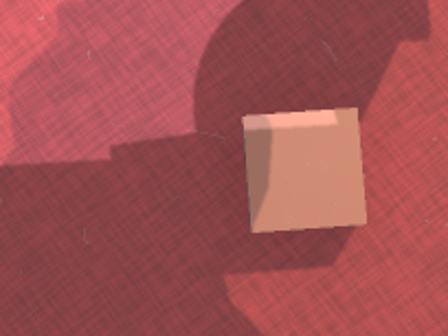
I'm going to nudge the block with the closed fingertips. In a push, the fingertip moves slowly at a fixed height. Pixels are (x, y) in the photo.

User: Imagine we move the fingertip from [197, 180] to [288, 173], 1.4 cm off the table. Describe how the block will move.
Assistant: It slides along with almost no turn.
